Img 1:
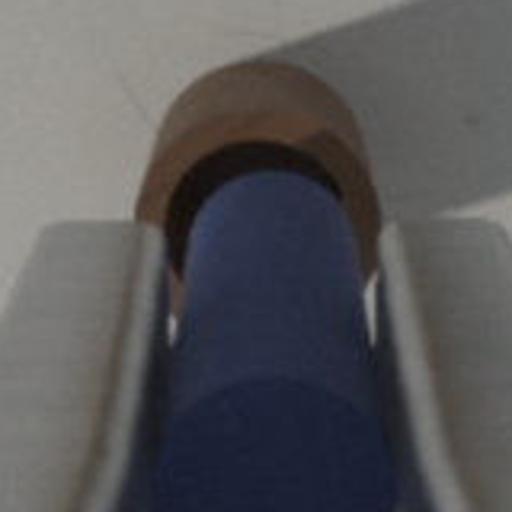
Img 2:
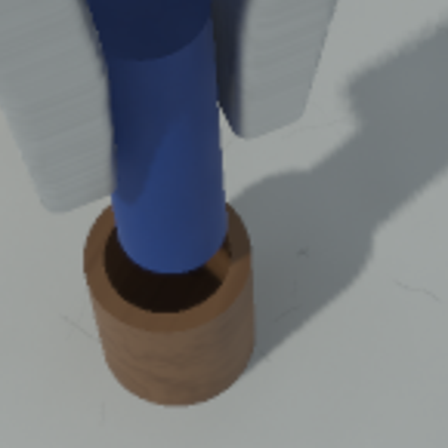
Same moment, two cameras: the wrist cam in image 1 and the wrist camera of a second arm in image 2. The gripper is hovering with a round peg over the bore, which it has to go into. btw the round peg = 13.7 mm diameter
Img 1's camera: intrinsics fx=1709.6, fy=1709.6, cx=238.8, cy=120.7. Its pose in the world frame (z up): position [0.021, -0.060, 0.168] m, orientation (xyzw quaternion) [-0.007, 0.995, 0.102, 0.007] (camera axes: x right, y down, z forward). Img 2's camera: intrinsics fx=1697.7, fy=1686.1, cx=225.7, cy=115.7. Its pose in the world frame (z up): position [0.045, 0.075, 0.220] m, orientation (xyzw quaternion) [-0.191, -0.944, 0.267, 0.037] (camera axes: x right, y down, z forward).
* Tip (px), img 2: (172, 224)
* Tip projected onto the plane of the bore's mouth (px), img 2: (175, 250)
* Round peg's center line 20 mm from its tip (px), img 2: (161, 143)
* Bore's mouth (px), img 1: (257, 231)
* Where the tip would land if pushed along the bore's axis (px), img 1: (272, 228)
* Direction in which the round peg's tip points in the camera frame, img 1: [0.02, -0.20, 0.98]
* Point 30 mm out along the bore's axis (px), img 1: (255, 346)
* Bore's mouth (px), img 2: (167, 255)
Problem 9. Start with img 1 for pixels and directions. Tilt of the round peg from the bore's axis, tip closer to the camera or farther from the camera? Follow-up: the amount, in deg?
0.0°
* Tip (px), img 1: (272, 251)
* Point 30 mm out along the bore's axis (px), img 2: (150, 137)
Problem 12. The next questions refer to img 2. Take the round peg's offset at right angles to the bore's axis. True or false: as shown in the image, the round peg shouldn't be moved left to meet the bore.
False
